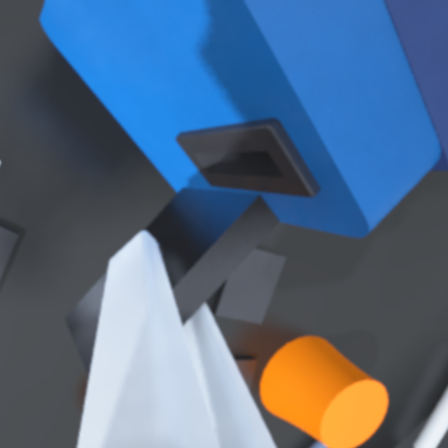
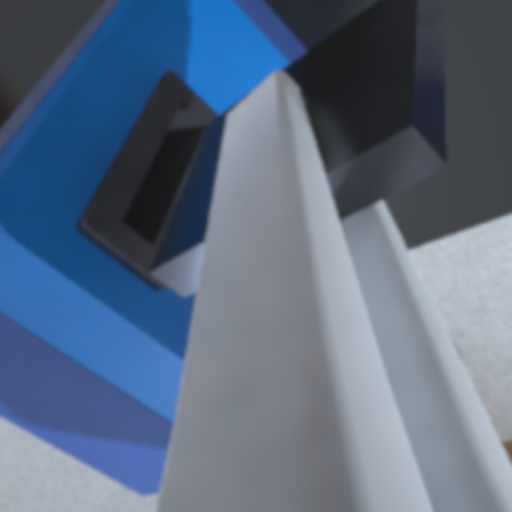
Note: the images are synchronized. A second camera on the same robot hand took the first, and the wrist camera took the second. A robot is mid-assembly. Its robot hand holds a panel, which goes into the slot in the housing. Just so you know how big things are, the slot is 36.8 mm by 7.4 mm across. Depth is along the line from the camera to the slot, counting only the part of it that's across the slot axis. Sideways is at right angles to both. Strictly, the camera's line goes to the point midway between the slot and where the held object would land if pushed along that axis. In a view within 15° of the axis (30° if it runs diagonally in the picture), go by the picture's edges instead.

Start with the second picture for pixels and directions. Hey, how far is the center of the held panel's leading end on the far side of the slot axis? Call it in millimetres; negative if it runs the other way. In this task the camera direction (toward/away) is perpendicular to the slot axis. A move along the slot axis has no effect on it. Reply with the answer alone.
-13.7

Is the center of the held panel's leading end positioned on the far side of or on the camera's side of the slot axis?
Camera's side

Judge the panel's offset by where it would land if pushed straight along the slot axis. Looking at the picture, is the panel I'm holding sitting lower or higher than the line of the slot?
lower

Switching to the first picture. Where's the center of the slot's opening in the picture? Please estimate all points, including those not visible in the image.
(232,164)

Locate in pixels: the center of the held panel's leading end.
(223,201)

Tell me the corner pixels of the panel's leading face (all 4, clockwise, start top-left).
(182,186), (260,193), (280,220), (199,206)

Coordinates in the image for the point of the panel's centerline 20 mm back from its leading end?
(162,268)

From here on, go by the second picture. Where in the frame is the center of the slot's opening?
(169,167)

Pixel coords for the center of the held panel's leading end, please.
(197,202)

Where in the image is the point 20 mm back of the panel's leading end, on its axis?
(282,148)

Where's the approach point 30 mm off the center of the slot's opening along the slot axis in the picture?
(281,91)

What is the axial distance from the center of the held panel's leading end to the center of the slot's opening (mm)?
12.8

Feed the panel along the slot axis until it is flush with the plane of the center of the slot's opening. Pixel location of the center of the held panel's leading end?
(150,230)

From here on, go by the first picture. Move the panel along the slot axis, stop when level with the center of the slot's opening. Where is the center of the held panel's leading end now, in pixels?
(264,157)

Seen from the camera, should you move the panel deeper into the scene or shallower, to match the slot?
Deeper

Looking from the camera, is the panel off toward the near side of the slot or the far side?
Near side

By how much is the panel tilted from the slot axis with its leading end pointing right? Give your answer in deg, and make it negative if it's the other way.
-0.7

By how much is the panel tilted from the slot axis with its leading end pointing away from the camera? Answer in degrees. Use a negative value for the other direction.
-0.3

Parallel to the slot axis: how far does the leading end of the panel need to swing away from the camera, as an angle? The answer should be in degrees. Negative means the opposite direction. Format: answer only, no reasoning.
0.3
